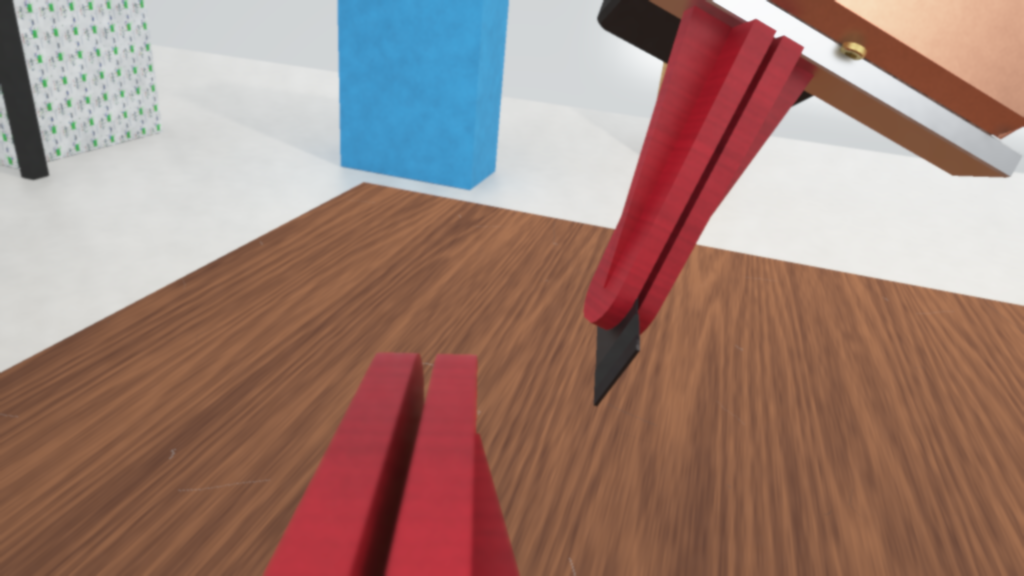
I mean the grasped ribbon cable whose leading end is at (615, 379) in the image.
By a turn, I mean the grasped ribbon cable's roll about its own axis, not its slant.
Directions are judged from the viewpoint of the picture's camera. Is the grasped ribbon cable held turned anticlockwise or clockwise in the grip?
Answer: anticlockwise
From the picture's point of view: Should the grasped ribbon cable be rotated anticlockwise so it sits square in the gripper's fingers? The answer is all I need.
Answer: no
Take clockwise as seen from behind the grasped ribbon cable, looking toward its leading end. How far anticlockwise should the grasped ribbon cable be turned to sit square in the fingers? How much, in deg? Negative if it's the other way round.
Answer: 5
